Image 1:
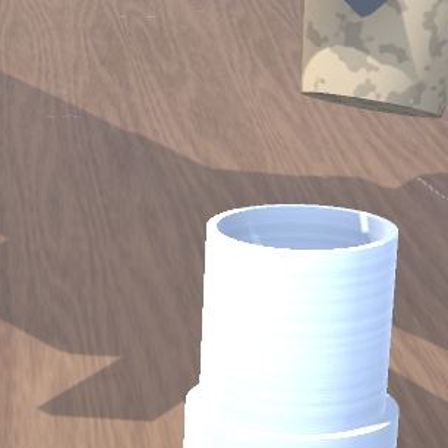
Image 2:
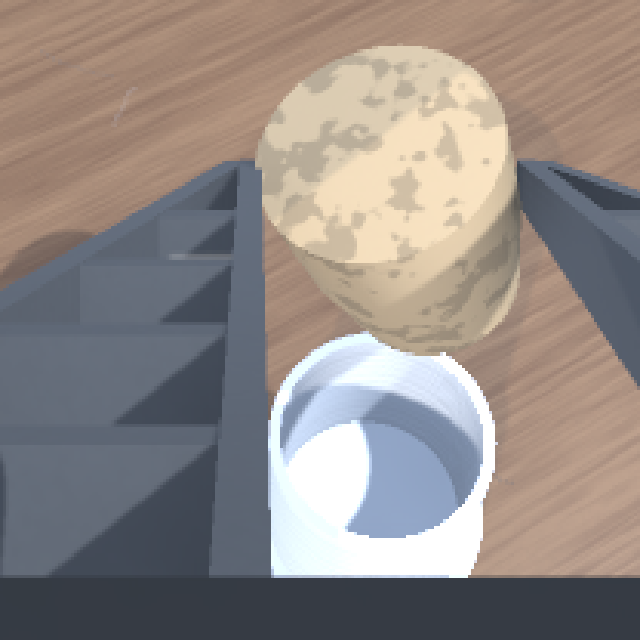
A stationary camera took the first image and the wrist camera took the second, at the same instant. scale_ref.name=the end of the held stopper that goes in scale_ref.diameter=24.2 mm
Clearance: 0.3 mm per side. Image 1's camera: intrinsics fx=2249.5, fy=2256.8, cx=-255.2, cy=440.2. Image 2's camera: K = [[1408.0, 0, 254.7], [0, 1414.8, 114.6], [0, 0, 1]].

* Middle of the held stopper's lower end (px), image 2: [433, 277]
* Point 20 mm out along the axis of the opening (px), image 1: [309, 93]
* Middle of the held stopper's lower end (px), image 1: [371, 105]

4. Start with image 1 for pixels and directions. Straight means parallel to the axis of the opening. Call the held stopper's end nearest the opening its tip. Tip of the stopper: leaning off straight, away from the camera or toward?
Toward

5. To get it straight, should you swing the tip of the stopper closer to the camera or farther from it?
farther
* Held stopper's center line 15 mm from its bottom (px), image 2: [403, 209]

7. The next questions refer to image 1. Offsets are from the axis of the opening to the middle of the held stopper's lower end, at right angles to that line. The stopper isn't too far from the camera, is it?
No, it isn't.
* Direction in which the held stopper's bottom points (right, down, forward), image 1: [-0.19, 0.98, 0.12]
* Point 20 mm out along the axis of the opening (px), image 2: [395, 369]
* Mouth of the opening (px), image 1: [301, 227]
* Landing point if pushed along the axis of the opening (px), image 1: [361, 245]

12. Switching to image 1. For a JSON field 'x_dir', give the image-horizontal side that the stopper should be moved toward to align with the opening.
left

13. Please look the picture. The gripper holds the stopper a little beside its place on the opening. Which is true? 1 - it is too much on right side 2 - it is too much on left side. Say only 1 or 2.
1
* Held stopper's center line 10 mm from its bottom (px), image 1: [386, 33]
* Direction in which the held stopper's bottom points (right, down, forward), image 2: [0.31, 0.57, 0.77]
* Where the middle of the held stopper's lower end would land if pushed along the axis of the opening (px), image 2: [416, 352]
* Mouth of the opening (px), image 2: [382, 436]

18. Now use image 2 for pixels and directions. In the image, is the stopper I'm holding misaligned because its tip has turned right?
Yes

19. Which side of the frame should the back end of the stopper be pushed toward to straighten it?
Right
